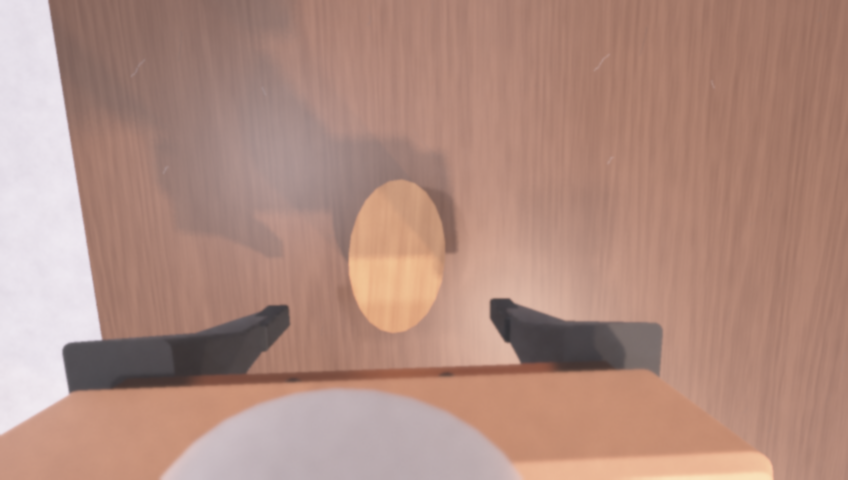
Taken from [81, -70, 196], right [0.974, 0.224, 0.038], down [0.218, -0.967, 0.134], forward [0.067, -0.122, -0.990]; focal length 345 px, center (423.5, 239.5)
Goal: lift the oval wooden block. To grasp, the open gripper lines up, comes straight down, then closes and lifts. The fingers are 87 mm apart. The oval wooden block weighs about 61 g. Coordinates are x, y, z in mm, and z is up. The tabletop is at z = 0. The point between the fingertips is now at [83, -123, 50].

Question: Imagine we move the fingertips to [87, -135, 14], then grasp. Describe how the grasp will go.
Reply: It slips out as the fingers close.

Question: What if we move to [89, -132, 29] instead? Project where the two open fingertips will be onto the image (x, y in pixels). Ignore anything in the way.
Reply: [313, 320] and [486, 314]

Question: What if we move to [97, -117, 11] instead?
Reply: [341, 286] and [499, 281]

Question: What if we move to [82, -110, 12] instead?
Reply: [316, 268] and [476, 264]
